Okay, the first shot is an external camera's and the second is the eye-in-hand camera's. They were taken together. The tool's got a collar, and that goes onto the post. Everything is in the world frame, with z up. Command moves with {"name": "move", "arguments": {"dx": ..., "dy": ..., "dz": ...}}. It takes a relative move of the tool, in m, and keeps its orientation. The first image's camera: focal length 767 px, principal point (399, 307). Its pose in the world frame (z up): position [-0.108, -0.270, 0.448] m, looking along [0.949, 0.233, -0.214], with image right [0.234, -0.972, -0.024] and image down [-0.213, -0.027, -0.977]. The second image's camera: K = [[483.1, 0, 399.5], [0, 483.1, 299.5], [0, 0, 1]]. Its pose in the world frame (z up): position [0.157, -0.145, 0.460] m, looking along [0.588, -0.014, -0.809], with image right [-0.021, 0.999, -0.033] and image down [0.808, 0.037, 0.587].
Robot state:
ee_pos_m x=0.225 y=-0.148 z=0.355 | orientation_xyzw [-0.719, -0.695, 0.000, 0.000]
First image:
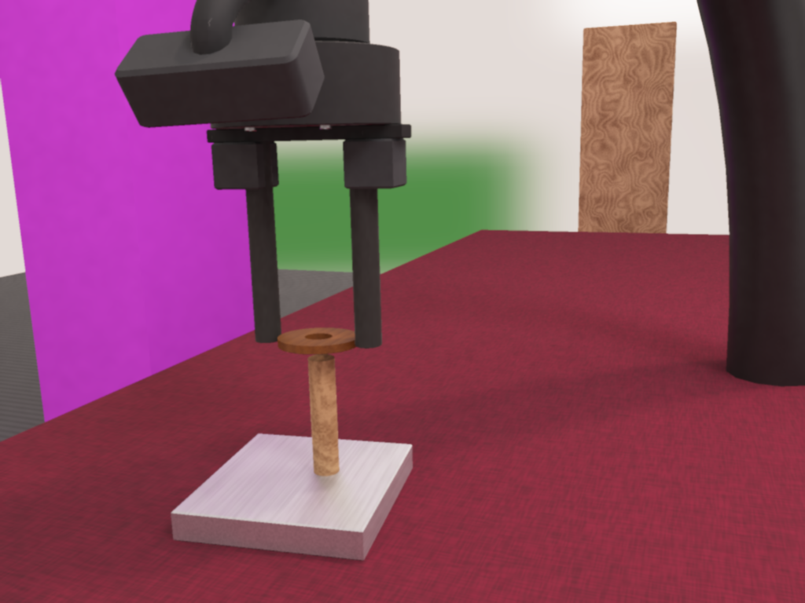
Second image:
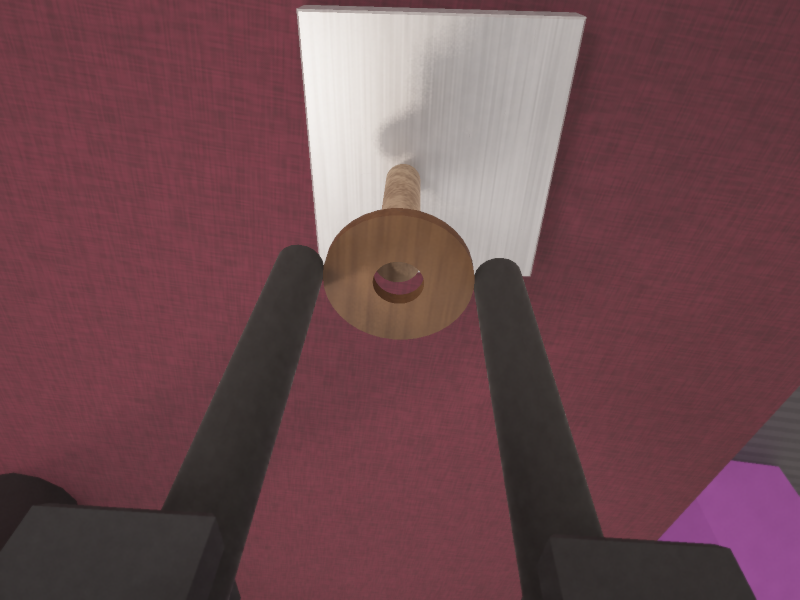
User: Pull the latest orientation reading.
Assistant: [-0.719, -0.695, 0.000, 0.000]
